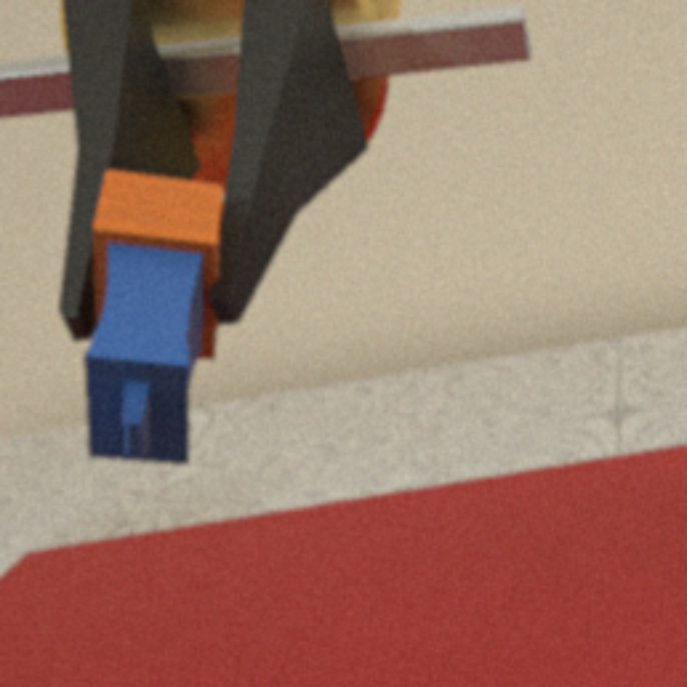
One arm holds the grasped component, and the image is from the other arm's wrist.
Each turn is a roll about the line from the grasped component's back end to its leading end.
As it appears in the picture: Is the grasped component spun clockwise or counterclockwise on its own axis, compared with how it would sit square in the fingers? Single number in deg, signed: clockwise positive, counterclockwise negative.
+18.6
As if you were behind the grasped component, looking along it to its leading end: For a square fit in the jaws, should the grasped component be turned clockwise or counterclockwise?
clockwise
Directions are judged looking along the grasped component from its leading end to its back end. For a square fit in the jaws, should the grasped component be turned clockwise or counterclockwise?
counterclockwise
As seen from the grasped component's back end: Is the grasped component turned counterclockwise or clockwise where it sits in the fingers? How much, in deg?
counterclockwise, 18.6°
